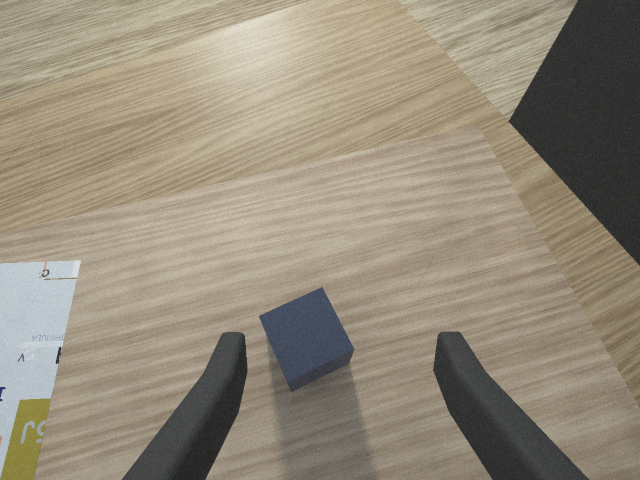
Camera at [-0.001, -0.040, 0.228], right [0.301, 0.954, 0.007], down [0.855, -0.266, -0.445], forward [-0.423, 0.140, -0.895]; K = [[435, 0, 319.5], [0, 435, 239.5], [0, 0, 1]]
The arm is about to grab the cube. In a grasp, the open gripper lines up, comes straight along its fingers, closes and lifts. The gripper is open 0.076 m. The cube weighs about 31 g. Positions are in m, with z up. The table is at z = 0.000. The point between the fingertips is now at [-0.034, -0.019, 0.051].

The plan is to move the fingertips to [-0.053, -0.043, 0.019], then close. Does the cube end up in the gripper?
Yes

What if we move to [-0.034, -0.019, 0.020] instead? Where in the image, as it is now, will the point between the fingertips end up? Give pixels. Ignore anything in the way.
[337, 367]

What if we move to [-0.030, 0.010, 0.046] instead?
[410, 342]
